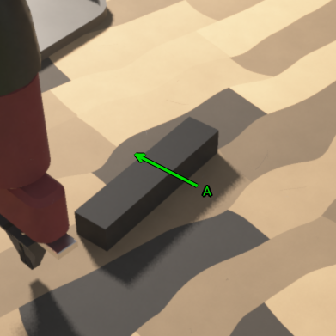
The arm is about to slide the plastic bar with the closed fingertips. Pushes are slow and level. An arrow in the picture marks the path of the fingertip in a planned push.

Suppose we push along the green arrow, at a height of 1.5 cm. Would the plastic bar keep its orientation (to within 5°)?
No
